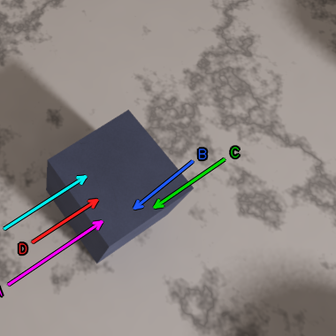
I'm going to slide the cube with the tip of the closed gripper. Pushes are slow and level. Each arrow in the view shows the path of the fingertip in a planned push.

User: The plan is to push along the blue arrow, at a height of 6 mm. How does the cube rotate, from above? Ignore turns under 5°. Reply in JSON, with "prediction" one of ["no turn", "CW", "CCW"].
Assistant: {"prediction": "CW"}
